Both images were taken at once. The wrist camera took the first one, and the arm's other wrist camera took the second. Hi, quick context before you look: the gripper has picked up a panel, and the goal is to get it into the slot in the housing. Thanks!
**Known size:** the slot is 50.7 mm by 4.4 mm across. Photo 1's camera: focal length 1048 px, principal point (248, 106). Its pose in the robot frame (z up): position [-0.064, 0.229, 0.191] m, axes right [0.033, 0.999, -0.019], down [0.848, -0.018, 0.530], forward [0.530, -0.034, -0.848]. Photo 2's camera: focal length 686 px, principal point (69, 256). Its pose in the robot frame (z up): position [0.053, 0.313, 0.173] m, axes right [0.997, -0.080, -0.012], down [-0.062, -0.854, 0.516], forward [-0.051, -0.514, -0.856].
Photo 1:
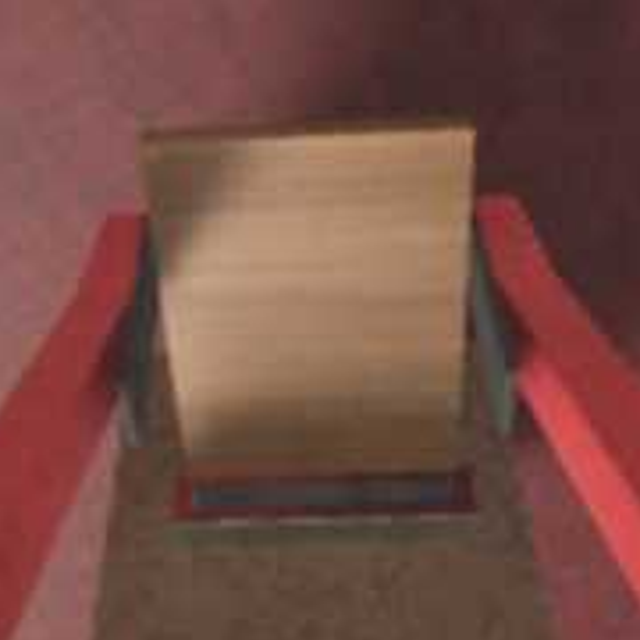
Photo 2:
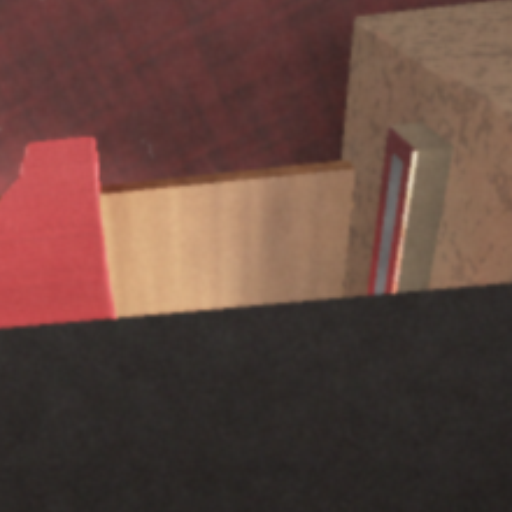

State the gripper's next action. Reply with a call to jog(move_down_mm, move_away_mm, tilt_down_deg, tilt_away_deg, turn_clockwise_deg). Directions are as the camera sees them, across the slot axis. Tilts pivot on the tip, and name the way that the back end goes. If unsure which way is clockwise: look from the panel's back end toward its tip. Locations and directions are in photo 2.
jog(-0.1, 0.0, 0, 0, 0)
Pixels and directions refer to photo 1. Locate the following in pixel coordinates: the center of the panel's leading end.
(321, 466)
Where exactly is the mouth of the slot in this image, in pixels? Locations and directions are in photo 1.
(323, 493)
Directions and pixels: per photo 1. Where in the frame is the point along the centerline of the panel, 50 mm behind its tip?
(310, 264)
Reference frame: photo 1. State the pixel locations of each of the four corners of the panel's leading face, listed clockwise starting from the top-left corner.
(190, 462), (453, 454), (456, 471), (188, 479)
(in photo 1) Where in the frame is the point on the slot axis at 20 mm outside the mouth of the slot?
(319, 422)
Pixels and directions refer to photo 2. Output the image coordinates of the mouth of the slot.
(381, 276)
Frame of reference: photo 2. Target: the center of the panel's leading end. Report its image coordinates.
(341, 280)
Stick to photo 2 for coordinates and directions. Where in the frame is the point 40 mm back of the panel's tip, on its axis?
(140, 298)
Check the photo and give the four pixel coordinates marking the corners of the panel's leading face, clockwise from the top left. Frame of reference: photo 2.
(349, 160), (356, 168), (334, 382), (328, 370)
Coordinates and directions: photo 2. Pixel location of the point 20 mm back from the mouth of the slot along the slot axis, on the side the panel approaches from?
(279, 285)
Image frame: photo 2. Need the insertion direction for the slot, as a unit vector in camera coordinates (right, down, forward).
[0.99, -0.09, -0.07]
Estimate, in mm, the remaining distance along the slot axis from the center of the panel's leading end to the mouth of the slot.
8 mm
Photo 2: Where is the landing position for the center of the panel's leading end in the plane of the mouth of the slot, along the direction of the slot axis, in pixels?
(381, 276)
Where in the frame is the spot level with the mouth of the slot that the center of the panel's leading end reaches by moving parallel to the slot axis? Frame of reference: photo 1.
(322, 494)
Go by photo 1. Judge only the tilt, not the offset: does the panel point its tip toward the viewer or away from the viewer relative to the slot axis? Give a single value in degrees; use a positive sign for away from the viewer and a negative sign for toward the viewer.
0
